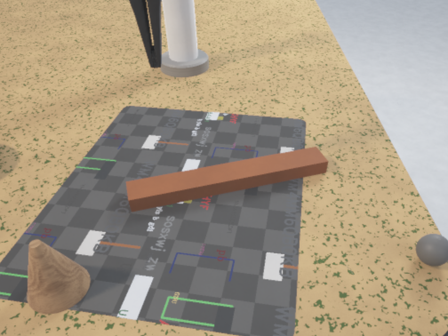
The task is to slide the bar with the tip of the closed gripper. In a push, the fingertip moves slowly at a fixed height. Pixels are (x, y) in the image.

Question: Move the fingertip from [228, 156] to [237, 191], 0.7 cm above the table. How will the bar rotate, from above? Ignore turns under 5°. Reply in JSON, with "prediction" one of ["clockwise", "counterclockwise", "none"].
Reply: {"prediction": "clockwise"}
